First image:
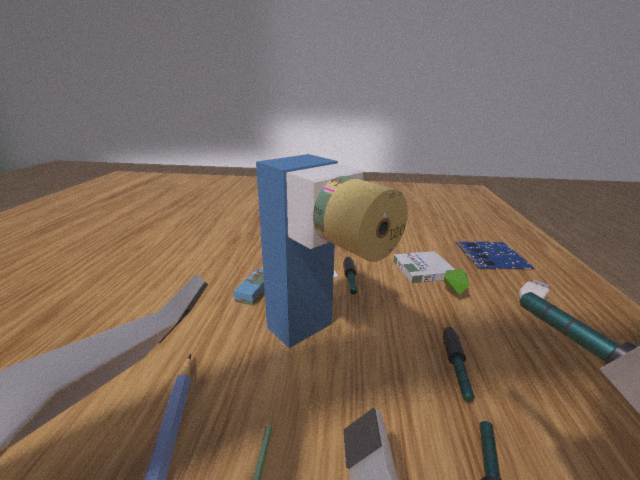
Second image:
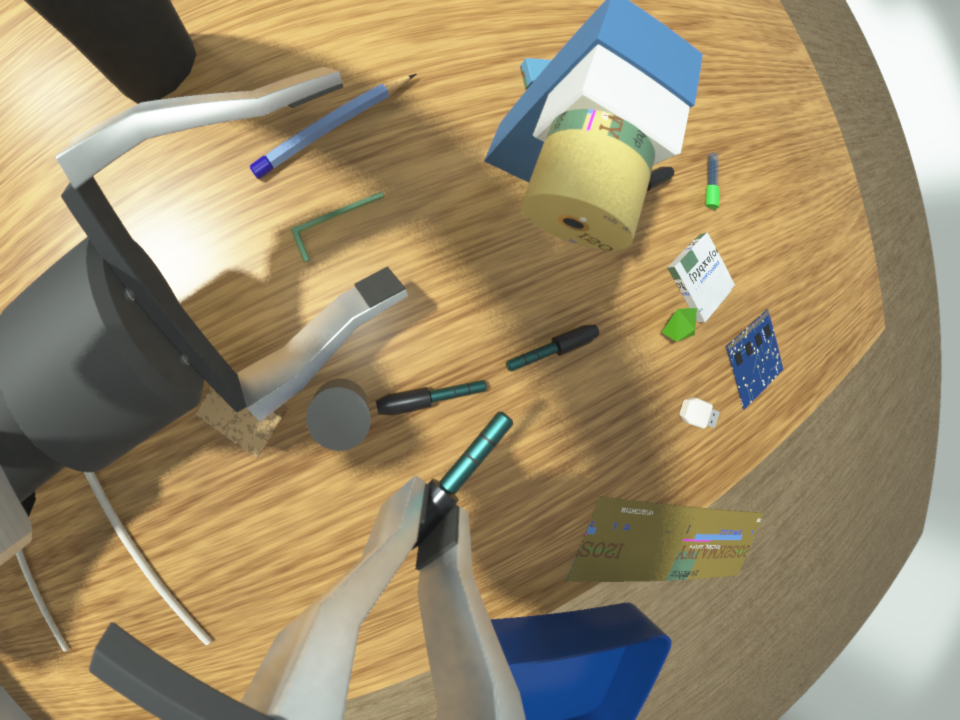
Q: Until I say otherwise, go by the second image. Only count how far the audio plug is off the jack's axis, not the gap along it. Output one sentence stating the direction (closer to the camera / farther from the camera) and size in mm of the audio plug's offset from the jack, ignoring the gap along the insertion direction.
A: The audio plug is 8.5 mm farther from the camera.

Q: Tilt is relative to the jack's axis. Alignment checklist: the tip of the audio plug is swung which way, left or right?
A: right

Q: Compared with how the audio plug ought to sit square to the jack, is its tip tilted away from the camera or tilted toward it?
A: Away from the camera

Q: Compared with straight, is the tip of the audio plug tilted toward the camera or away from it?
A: The tip is tilted 8° away from the camera.
